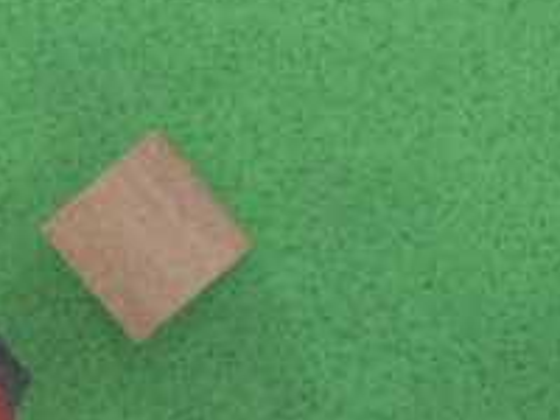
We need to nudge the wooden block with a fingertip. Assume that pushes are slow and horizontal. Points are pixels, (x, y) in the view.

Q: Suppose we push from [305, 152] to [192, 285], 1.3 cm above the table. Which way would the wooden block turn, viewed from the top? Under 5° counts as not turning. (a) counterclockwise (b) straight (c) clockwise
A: c
